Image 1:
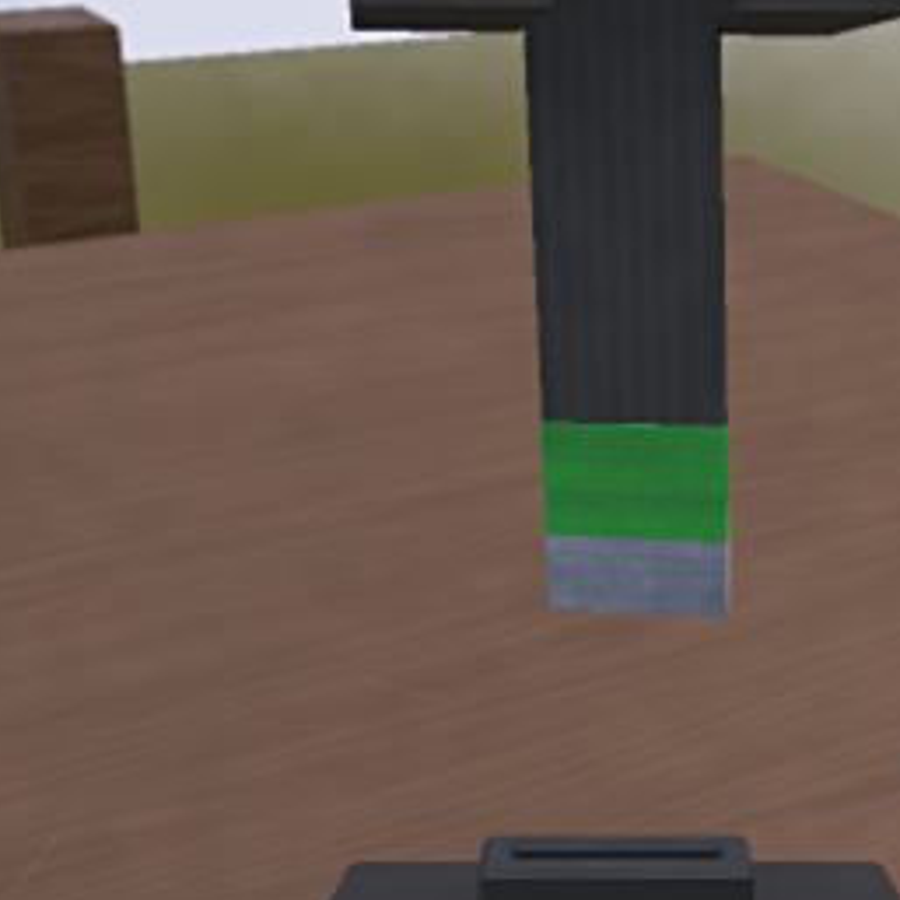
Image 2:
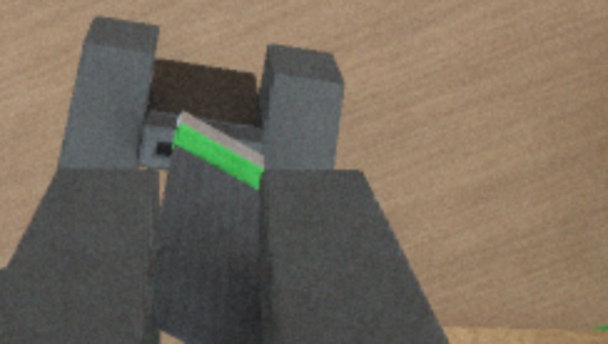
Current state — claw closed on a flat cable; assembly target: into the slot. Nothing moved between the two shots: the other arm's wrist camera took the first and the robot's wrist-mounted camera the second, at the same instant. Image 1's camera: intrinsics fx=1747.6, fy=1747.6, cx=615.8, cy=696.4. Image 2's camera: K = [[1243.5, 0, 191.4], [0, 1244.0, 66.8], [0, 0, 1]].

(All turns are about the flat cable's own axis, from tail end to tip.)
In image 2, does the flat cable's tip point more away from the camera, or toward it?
Away
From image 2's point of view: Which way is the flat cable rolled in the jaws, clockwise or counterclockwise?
Clockwise
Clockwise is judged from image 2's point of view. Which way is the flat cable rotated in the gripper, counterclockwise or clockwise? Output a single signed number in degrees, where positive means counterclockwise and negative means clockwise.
-30
